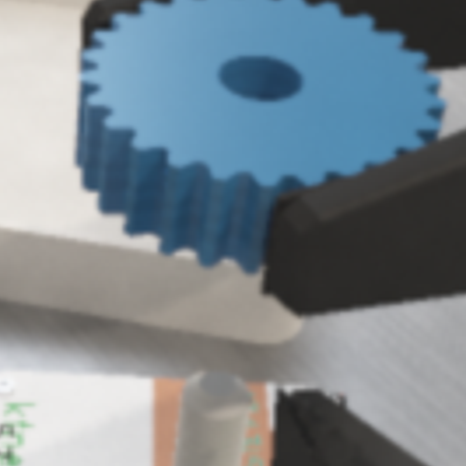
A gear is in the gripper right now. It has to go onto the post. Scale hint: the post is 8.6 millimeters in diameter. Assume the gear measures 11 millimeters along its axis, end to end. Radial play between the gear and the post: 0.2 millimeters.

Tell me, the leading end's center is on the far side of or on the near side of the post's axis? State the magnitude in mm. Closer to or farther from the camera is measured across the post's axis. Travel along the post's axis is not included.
far side, 6.9 mm
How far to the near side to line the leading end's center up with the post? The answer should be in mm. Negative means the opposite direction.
6.9
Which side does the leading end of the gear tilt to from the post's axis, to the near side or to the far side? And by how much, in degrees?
far side, 1.6°
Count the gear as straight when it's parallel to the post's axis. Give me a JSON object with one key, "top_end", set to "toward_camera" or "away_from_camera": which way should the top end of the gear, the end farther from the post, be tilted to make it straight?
{"top_end": "away_from_camera"}
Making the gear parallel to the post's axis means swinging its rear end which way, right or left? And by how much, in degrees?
left, 1.2°
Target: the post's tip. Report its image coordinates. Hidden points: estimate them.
[218, 383]
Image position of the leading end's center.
[246, 163]
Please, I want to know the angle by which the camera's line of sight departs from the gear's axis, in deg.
55.2°
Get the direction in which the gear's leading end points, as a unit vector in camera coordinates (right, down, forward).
[-0.02, 0.73, 0.69]
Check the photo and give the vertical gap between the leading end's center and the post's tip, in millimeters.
27.4 mm
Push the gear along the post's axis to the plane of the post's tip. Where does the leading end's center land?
[220, 346]
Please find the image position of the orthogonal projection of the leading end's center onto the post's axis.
[244, 199]
